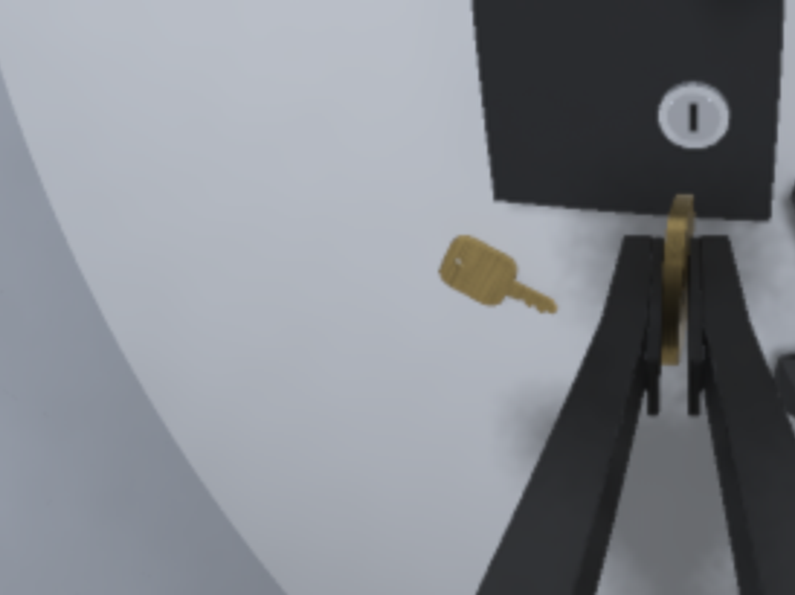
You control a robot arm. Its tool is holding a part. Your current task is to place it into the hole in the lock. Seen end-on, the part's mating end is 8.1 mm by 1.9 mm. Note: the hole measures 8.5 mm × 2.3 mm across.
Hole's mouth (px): (693, 117)
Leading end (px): (690, 225)
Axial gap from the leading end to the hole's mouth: 0.0463 m
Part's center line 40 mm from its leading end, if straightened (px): (665, 362)

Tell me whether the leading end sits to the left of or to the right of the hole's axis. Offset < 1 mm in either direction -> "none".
Right

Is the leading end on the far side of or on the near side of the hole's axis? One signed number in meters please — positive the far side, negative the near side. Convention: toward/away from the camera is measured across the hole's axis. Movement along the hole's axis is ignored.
0.0006

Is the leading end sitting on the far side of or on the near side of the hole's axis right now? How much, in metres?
Far side, 0.0006 m

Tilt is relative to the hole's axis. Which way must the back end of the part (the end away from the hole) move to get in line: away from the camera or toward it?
Away from the camera
